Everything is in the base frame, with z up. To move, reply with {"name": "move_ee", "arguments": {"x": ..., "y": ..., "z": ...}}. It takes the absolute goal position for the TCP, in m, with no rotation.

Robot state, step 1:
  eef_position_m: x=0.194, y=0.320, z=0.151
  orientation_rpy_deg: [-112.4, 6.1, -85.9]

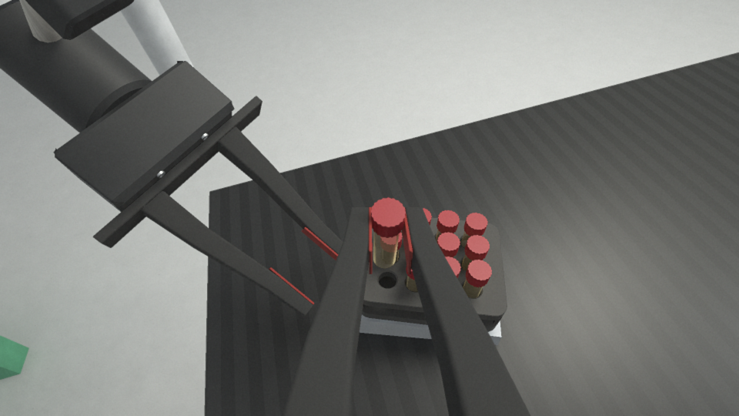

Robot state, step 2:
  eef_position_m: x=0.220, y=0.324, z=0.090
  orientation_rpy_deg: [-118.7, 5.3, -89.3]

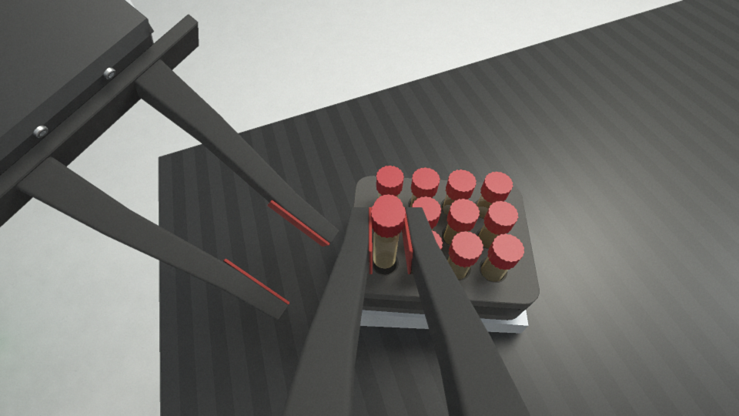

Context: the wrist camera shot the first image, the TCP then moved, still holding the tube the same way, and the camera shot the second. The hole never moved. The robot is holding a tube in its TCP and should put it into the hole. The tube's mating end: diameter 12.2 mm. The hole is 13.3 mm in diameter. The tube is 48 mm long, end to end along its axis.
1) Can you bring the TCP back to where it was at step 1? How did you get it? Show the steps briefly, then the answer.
Now at x=0.220, y=0.324, z=0.090
Move by x=-0.026, y=-0.004, z=0.061
x: 0.220 - 0.026 = 0.194
y: 0.324 - 0.004 = 0.320
z: 0.090 + 0.061 = 0.151
So: {"name": "move_ee", "arguments": {"x": 0.194, "y": 0.320, "z": 0.151}}
